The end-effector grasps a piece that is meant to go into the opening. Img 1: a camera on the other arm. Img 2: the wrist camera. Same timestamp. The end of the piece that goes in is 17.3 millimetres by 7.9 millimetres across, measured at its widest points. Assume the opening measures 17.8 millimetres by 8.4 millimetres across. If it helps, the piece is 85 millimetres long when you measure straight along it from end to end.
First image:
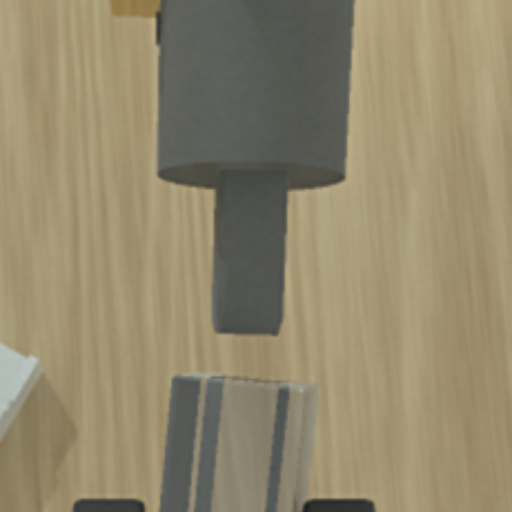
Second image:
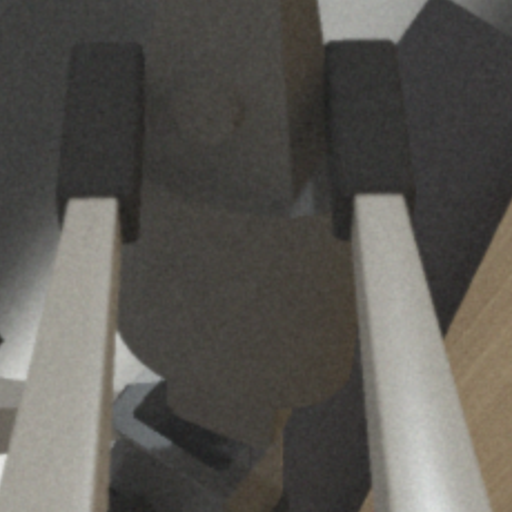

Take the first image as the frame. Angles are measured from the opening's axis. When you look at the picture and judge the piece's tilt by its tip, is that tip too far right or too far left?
The tip is too far right.
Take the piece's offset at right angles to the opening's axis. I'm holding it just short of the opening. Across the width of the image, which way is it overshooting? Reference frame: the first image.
To the left.
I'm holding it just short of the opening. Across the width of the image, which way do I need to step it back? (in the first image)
To the right.
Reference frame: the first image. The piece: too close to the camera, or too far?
Too far
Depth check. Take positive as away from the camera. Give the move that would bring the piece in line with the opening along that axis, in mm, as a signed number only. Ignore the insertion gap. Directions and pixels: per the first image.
-6.0
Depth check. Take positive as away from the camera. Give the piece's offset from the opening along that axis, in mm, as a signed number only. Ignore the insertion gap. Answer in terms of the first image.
+6.0
